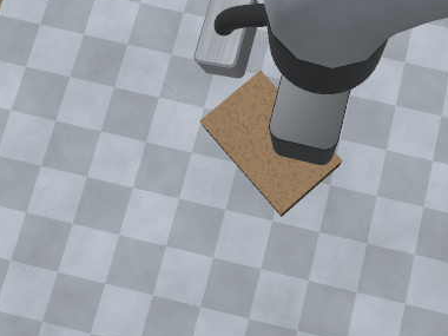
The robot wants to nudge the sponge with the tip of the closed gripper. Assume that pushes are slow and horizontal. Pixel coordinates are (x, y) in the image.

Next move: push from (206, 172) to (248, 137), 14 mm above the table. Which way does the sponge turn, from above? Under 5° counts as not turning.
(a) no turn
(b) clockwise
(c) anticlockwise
b
